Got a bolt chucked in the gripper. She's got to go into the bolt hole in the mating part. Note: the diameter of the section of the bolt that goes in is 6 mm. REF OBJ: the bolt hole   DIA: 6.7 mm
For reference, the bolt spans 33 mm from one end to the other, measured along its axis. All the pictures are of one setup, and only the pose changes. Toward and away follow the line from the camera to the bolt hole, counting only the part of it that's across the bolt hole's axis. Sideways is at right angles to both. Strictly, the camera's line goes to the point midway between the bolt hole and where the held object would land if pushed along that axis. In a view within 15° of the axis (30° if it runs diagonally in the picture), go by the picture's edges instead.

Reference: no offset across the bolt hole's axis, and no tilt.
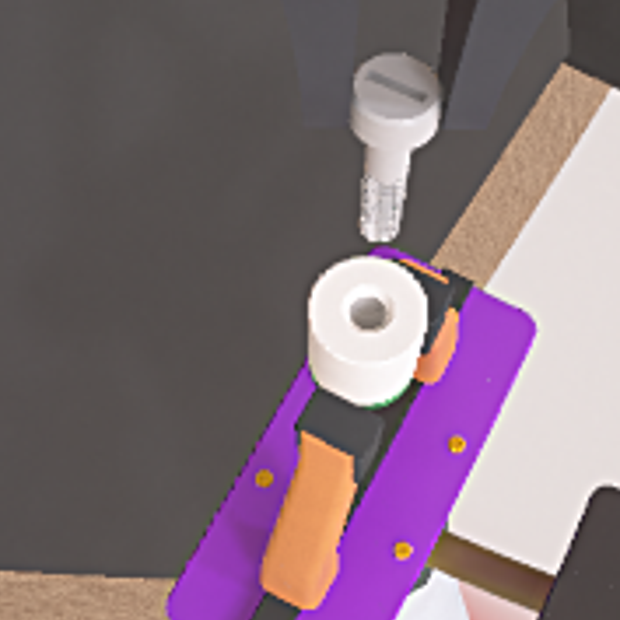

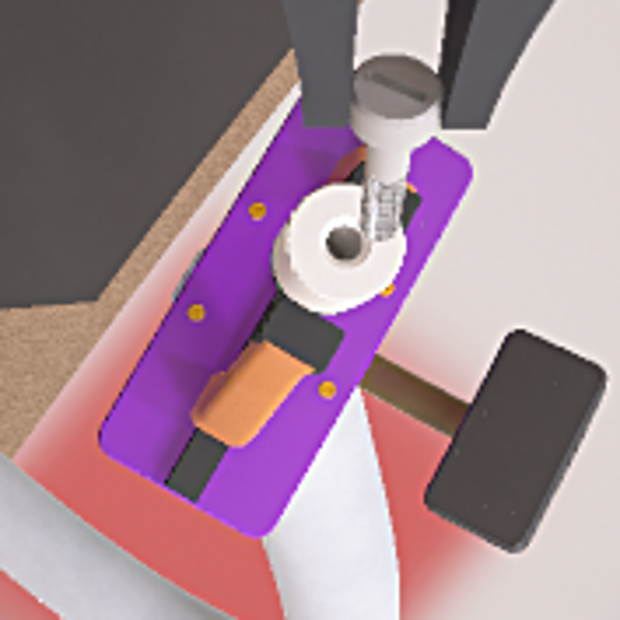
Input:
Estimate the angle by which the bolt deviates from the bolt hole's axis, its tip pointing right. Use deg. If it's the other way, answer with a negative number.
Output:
8

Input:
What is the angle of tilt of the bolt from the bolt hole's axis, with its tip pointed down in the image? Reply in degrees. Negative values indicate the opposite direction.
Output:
19

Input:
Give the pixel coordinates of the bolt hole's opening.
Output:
(346, 241)

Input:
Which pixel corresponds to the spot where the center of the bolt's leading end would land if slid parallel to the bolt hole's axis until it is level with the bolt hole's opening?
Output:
(346, 253)

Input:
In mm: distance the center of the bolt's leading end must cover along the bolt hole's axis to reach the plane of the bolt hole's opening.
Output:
Unclear when looking along the axis: roughly 14 to 31 mm. A side view would settle it.

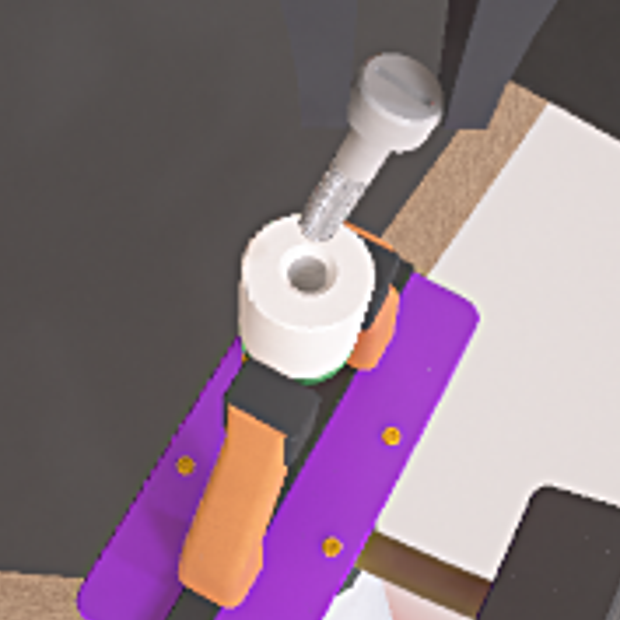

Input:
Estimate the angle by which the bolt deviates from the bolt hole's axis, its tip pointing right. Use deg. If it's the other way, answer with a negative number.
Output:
-13

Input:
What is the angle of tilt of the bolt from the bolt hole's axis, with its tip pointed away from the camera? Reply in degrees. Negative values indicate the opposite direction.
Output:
-3

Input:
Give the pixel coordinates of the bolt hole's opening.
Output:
(308, 269)

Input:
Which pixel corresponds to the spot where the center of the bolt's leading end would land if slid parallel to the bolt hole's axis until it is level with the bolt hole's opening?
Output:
(308, 269)

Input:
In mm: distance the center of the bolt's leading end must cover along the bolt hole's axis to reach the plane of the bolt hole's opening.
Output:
13.8 mm

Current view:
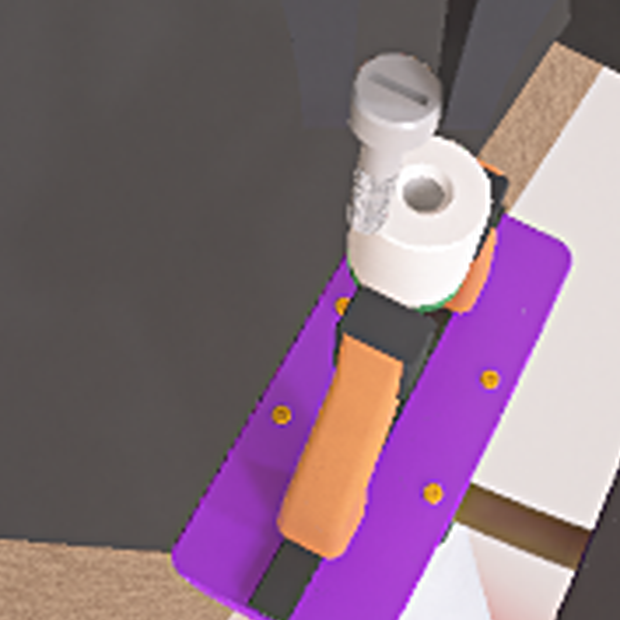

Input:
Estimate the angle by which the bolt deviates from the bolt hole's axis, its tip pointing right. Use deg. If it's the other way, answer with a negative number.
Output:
-3

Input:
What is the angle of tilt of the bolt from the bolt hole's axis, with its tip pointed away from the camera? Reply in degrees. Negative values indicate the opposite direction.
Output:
1

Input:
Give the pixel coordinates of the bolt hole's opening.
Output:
(424, 189)

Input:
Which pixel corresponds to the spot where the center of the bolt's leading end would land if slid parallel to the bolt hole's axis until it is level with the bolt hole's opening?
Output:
(365, 222)

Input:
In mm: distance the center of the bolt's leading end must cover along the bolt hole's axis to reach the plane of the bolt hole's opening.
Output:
1.6 mm

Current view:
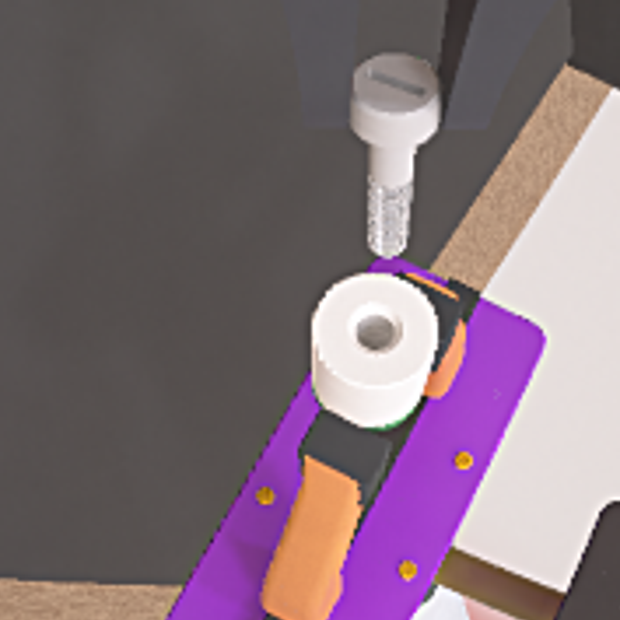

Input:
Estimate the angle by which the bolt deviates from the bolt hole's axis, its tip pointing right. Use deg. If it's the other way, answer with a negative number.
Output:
3

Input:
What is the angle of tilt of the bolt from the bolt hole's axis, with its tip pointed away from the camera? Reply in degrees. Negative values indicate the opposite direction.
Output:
-5

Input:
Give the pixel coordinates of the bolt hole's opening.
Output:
(375, 328)

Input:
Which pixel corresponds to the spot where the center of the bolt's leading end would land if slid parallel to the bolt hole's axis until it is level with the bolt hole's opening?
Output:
(376, 308)

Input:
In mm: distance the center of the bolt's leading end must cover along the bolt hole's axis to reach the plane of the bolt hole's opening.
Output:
23.2 mm

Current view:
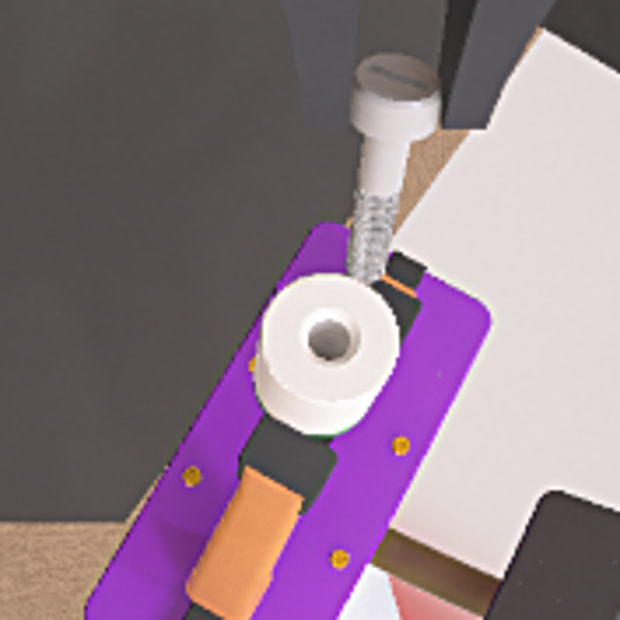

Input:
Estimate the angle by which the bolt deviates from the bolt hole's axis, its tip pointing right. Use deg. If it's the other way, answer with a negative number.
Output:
8

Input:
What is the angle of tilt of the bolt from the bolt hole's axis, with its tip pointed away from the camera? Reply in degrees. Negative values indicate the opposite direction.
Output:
-19

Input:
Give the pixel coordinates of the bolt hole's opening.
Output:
(330, 336)

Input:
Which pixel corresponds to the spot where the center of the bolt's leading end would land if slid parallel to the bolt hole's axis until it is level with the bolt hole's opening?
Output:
(353, 296)

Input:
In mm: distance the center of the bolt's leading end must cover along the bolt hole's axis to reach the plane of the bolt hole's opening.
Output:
11.6 mm

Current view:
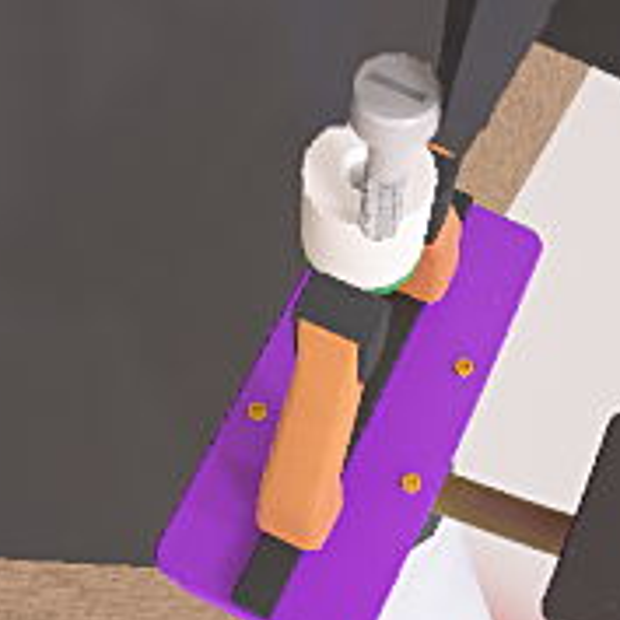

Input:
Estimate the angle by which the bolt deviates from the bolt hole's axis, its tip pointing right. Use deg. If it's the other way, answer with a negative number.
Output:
0

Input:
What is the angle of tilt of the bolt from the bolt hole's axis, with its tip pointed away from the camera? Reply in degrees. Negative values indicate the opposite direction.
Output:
0

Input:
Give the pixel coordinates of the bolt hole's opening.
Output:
(369, 170)

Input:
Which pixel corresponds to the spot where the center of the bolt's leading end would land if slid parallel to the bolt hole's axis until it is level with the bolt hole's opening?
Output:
(377, 235)

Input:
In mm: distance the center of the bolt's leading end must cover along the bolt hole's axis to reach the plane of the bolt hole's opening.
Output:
2.7 mm

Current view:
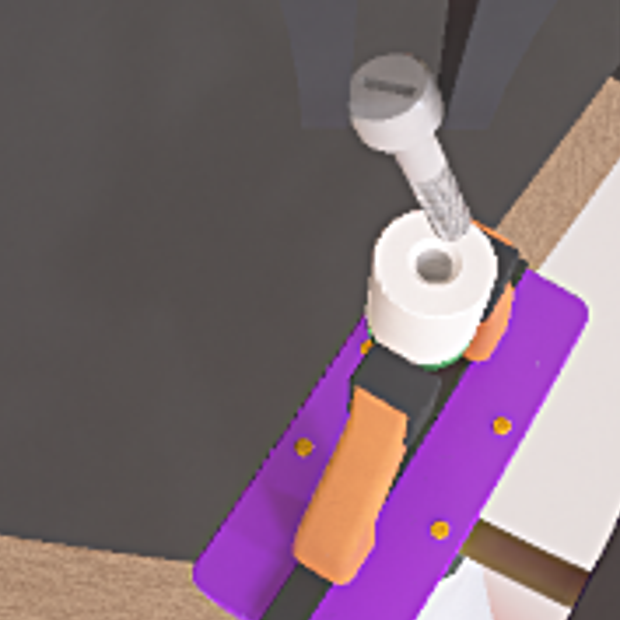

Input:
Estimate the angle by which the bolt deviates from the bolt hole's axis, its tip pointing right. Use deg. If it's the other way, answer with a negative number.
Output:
21

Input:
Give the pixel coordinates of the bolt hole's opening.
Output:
(435, 261)

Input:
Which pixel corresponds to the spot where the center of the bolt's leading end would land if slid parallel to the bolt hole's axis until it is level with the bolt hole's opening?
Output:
(435, 291)

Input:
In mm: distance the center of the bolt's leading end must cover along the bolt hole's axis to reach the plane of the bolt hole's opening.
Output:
22.0 mm
